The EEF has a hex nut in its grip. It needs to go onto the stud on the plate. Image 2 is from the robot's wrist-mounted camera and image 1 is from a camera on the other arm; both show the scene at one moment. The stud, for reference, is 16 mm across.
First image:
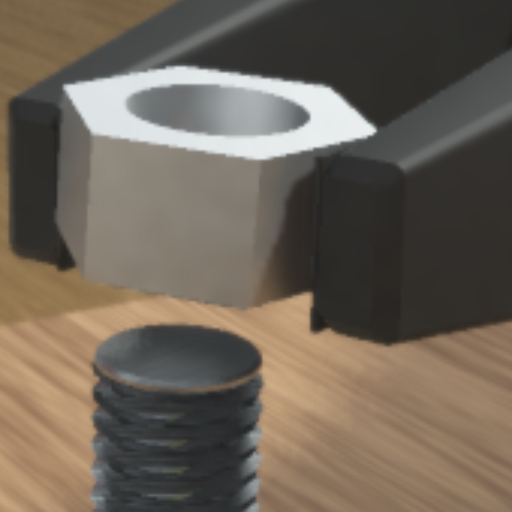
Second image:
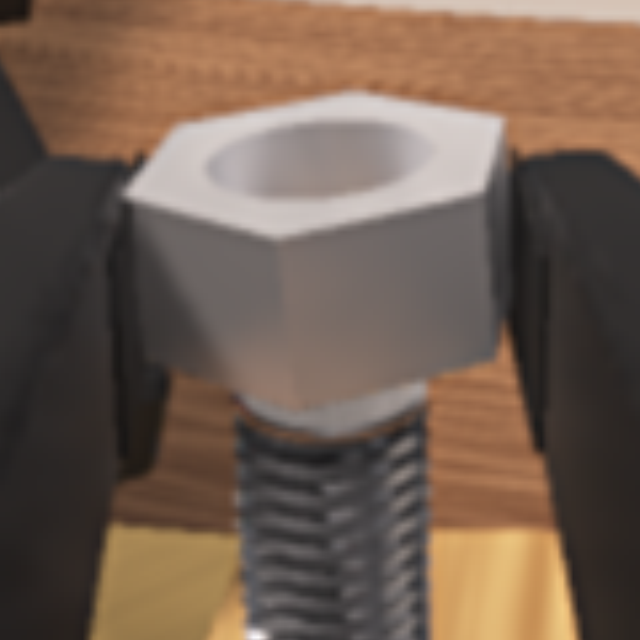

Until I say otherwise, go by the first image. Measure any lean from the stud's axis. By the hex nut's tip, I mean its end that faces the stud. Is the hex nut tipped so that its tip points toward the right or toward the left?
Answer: Its tip points toward the left.

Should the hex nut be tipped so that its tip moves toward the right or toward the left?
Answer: Its tip should move toward the right.

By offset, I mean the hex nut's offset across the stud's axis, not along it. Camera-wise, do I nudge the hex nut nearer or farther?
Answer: nearer

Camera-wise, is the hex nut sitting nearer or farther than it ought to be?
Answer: farther

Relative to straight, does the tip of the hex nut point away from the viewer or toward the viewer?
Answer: away

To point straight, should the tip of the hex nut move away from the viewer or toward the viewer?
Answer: toward
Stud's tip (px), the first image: (178, 351)
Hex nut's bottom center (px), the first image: (205, 251)
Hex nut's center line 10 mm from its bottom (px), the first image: (214, 147)
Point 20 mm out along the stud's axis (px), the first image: (183, 139)
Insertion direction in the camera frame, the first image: [-0.01, 0.96, 0.29]
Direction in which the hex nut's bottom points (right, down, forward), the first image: [-0.06, 0.94, 0.33]
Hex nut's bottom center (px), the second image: (336, 321)
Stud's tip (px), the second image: (329, 385)
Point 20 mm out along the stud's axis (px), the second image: (322, 157)
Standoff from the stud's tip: 8.2 mm
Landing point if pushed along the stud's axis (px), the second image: (339, 414)
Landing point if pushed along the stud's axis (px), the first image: (203, 335)

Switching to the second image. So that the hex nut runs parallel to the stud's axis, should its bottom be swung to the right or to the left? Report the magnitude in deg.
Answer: 4° left

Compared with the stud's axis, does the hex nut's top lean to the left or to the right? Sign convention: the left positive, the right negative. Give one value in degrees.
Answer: 4
